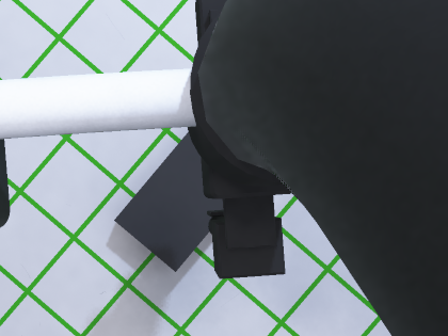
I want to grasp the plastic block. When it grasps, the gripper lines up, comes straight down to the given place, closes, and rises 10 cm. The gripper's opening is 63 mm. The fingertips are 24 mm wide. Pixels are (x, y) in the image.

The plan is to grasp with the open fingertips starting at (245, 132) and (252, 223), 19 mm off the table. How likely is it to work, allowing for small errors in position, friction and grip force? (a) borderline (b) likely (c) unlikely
c
